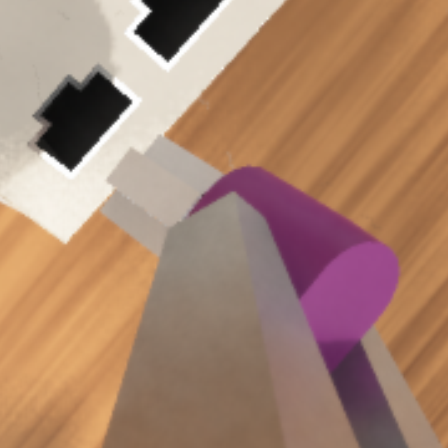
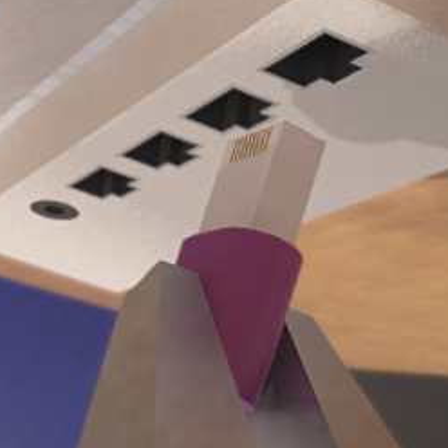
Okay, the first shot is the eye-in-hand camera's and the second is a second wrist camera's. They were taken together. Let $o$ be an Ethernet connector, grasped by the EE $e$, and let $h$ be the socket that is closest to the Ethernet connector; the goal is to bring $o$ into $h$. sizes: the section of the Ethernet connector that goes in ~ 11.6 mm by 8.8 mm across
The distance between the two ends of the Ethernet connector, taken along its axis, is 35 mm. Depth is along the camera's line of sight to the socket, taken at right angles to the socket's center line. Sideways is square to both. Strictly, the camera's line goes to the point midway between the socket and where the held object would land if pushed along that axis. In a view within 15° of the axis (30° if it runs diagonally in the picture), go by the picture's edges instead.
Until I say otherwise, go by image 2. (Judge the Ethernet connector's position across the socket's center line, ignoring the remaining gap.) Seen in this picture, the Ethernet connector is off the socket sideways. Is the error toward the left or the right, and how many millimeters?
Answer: Toward the left, 3 mm
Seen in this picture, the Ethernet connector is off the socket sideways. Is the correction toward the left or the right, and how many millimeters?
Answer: Toward the right, 3 mm
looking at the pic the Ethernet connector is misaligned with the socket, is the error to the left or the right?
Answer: to the left
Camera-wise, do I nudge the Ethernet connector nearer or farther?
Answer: farther
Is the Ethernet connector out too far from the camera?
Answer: No
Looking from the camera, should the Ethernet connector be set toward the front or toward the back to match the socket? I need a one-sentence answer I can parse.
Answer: It should be set toward the back.
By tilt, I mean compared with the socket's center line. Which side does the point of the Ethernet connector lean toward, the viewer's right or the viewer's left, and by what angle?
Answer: The viewer's right, 9°
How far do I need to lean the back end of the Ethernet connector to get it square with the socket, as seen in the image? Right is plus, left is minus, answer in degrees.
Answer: 9°
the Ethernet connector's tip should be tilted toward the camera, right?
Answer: no
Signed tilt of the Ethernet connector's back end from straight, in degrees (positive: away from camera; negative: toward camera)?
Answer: +3°
